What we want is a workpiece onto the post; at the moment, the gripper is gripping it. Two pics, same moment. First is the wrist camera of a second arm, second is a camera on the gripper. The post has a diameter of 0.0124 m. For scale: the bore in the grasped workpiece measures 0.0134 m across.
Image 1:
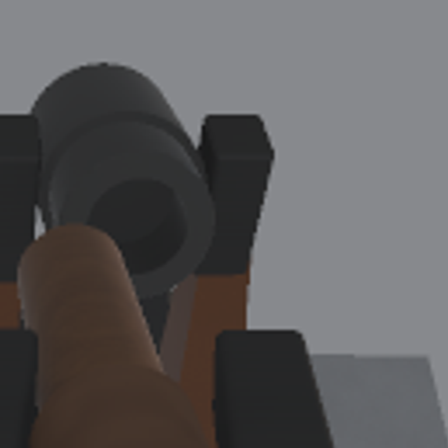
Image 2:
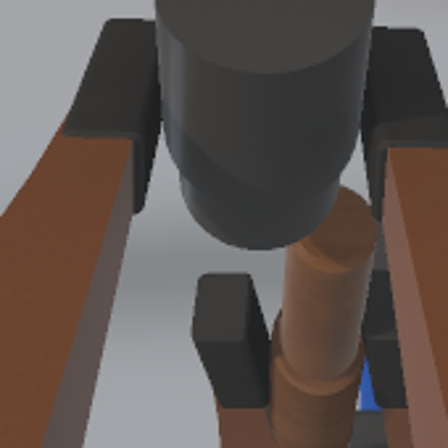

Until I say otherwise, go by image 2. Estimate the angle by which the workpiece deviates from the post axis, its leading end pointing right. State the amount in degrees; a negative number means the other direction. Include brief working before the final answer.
Leading end at [260, 170]
30 mm back along its center line: [264, 11]
If it were straight, that would be at [265, 11]
The difference has a component of 1.2 px left
At about 9.03 px/mm, that's 1.2 / 9.03 = 0.1 mm
Its rear end leans asin(0.1 / 30) = 0° that way
So: 0
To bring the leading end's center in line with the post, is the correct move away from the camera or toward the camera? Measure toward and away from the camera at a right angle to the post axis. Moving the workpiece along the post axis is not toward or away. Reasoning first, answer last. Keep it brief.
Leading end at [260, 170], post at [333, 223]
Gap along the axis ≈ 12.0 mm
Pushed straight on, it lands at [258, 221]
Its miss has a component of 6.8 px toward the camera
Scale that way ≈ 7.19 px/mm
Offset = 6.8 / 7.19 = 0.9 mm
So: Away
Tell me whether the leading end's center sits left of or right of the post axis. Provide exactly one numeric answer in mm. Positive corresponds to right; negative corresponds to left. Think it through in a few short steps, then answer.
Leading end at [260, 170], post at [333, 223]
Gap along the axis ≈ 12.0 mm
Pushed straight on, it lands at [258, 221]
Its miss has a component of 74.8 px left
Scale that way ≈ 7.3 px/mm
Offset = 74.8 / 7.3 = 10.2 mm
So: -10.2
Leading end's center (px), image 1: [137, 226]
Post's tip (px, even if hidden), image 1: [69, 270]
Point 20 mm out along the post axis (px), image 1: [52, 202]
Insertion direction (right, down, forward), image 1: [0.21, 0.21, -0.96]
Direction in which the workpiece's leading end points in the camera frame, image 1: [0.20, 0.21, -0.96]
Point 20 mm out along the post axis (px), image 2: [344, 134]
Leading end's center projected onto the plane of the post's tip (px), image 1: [155, 268]
